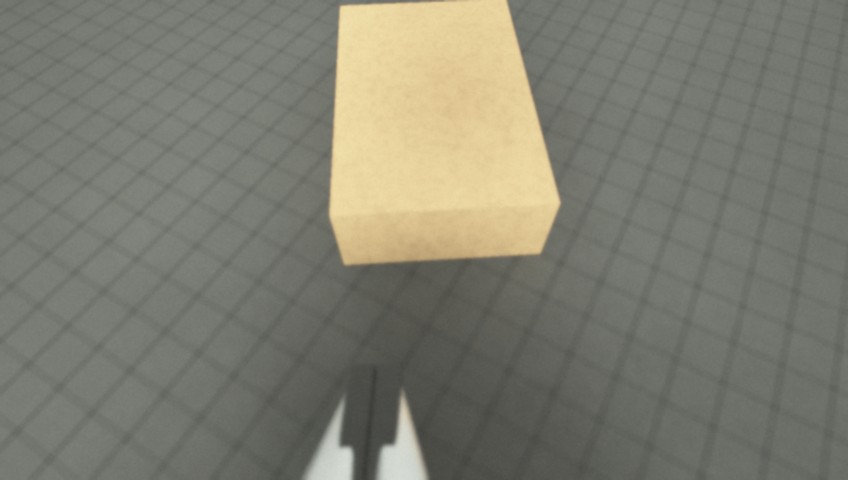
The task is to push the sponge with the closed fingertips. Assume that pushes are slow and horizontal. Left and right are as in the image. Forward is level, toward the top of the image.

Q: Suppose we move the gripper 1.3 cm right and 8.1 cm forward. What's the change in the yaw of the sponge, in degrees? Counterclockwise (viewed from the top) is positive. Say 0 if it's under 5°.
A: 0

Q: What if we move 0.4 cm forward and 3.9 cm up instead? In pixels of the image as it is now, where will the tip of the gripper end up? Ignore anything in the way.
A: (359, 304)

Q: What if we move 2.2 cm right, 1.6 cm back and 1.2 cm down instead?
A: (474, 475)
